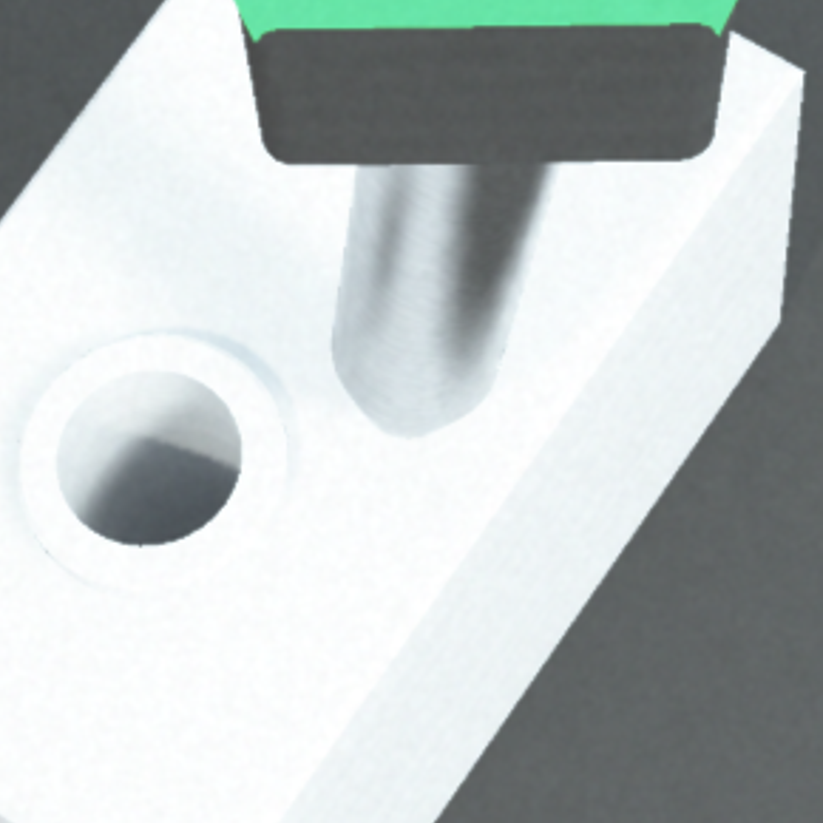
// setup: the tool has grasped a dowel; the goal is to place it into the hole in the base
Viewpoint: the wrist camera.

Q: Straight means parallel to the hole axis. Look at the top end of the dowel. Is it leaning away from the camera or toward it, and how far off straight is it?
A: Toward the camera, 5 degrees

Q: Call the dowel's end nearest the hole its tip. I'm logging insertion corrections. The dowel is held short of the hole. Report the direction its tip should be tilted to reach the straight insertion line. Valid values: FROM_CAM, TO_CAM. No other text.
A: TO_CAM

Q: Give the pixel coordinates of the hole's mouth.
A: [149, 457]

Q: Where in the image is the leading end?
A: [406, 391]

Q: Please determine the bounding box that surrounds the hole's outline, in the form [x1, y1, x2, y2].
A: [55, 370, 242, 546]

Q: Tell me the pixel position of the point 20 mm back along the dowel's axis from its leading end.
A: [444, 219]

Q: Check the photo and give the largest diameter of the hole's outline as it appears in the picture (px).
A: 189 px

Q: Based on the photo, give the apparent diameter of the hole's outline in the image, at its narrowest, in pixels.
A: 173 px

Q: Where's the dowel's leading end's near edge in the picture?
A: [422, 437]

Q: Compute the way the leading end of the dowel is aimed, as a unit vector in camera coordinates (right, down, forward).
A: [-0.12, 0.18, 0.98]

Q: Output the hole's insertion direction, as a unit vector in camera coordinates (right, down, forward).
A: [0.07, 0.20, 0.98]

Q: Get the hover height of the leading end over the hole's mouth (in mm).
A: 2.5 mm

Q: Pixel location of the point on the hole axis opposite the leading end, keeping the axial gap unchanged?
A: [140, 438]

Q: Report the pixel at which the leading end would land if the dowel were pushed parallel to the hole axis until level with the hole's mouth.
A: [411, 410]

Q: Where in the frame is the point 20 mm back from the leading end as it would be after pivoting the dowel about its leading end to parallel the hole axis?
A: [366, 208]
